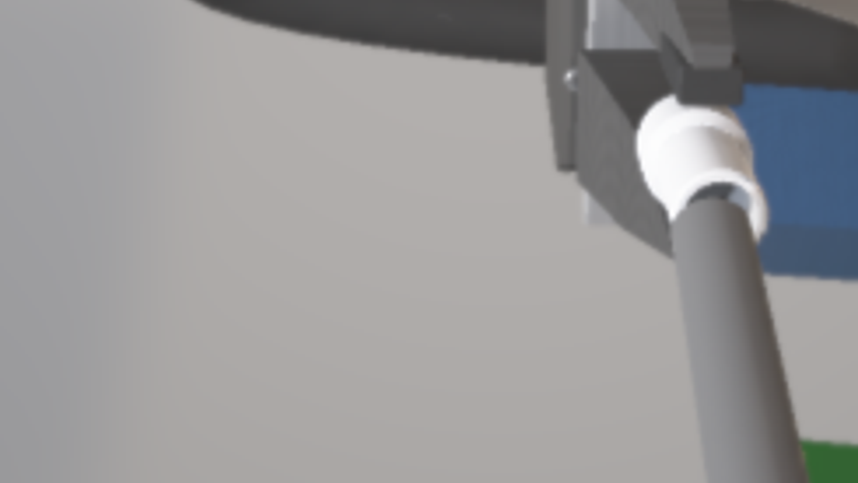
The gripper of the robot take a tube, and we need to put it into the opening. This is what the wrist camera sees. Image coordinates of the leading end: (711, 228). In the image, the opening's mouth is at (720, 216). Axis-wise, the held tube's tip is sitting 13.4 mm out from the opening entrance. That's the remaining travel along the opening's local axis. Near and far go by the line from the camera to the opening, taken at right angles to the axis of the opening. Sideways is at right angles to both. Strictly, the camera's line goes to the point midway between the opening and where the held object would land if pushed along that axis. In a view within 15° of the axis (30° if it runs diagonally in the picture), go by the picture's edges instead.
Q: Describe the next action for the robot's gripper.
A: Swing the tube's tail end 8 deg right and 17 deg to the near side, pivoting on its leading end. Shift the tube 2 mm right and 6 mm to the far side. Then guide it straight in.
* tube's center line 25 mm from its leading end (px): (749, 436)
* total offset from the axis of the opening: 6 mm
